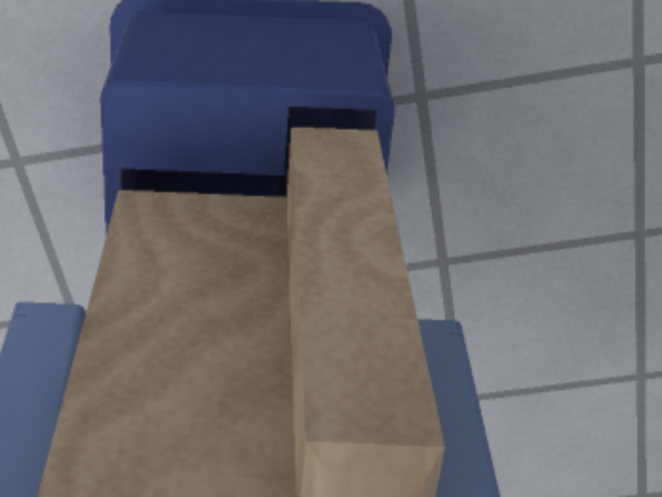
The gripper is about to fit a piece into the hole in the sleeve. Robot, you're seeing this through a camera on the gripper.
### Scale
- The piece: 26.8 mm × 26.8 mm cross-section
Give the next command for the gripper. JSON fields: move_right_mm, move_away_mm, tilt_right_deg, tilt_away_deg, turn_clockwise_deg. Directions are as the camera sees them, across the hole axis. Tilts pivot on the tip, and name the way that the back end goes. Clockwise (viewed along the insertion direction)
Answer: {"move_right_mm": 0.0, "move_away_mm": -0.2, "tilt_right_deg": 0, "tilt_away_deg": 0, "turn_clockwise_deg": 0}
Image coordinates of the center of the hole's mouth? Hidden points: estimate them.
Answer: (243, 210)
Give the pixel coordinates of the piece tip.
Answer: (242, 223)
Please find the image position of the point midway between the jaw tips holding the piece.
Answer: (237, 345)
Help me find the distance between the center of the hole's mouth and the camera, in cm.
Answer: 10.0 cm
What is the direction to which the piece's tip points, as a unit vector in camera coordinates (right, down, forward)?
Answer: [0.02, -0.43, 0.90]
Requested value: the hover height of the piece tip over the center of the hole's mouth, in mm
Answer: 2.2
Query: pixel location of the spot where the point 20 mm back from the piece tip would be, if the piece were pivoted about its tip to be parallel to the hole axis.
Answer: (236, 361)
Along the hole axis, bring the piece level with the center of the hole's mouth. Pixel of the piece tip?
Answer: (242, 212)
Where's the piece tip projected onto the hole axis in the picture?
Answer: (242, 222)
